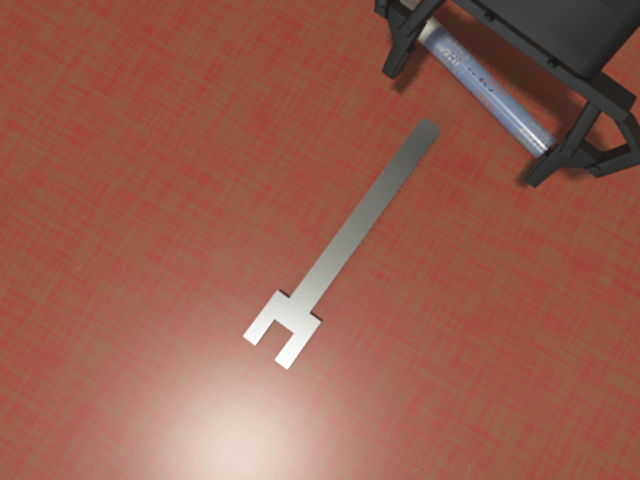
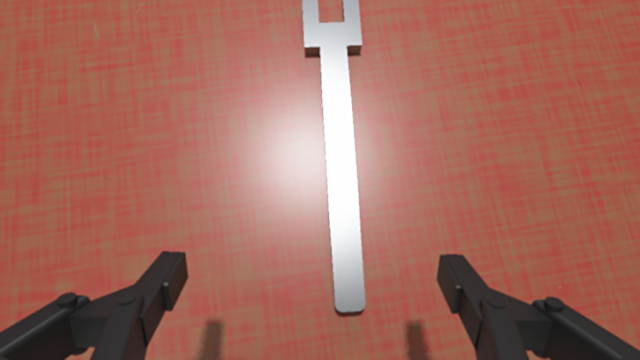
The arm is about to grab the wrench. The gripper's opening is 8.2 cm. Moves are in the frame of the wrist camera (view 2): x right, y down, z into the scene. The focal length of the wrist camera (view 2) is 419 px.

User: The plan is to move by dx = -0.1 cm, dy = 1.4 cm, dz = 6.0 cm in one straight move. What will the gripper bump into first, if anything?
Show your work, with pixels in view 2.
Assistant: Path of the gripper's tip: (313, 265) to (313, 270)
Height above the table: 7.3 cm to 1.1 cm
Nothing is in the way.
Answer: Nothing

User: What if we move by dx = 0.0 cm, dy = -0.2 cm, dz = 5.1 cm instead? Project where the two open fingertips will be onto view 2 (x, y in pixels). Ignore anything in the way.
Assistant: (223, 237) and (405, 239)

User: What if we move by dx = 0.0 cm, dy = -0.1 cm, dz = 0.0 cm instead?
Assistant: (187, 261) and (437, 264)
